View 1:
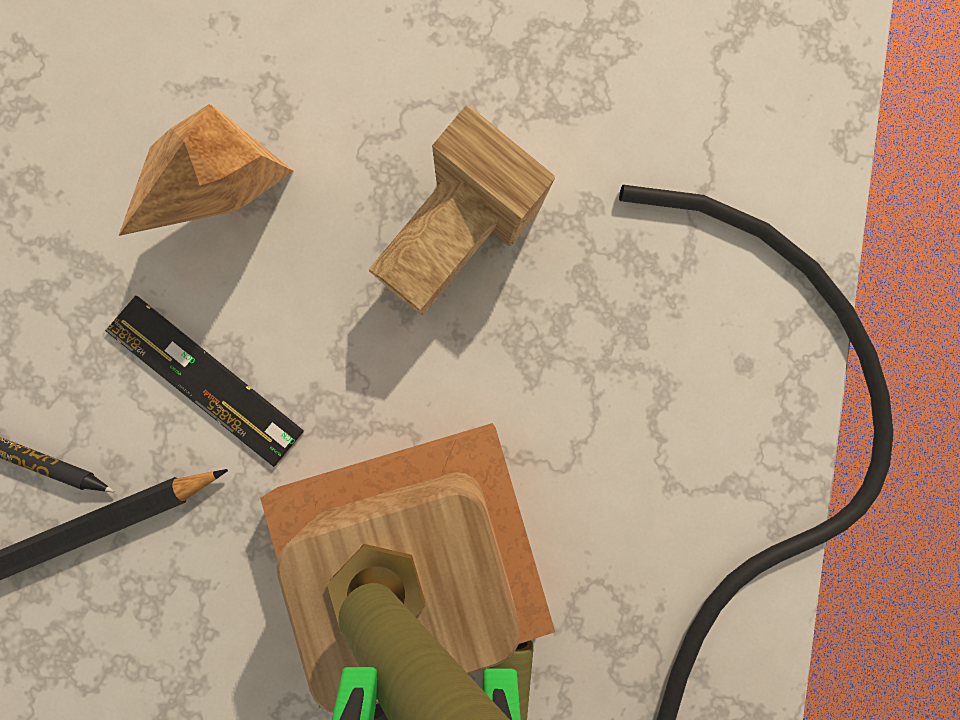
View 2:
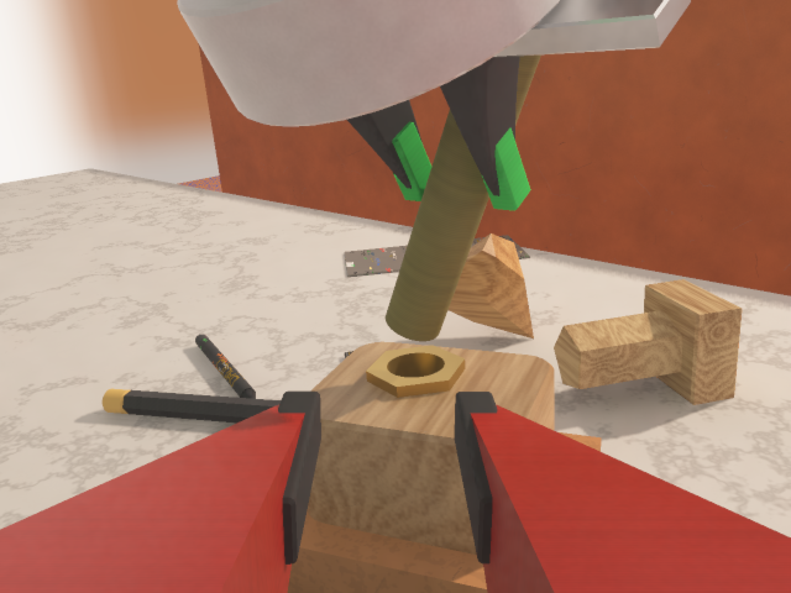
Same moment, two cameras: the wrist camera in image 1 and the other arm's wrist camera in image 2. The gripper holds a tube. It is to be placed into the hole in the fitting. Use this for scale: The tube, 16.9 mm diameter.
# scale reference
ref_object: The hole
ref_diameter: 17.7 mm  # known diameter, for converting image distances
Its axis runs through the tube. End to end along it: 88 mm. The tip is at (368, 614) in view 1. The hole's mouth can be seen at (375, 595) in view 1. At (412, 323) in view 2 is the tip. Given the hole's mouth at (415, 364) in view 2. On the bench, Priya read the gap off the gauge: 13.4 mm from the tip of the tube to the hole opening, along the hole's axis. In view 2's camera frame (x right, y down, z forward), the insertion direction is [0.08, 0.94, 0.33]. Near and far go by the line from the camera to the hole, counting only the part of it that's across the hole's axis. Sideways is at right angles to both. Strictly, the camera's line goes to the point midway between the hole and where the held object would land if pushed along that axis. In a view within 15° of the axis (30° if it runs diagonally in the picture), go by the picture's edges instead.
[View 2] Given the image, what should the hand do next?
Swing the tube's rear end 19.1° left and 13.6° away from the camera, pivoting on its tip. Then guide it straight in.
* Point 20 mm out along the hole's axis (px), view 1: (364, 624)
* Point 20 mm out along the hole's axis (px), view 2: (411, 303)
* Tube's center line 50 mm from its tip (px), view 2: (464, 171)
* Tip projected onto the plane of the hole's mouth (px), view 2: (415, 364)
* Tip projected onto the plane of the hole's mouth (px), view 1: (376, 595)
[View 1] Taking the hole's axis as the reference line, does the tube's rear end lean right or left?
Right
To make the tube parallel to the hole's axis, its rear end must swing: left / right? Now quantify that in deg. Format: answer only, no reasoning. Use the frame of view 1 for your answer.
Left, 20.8°
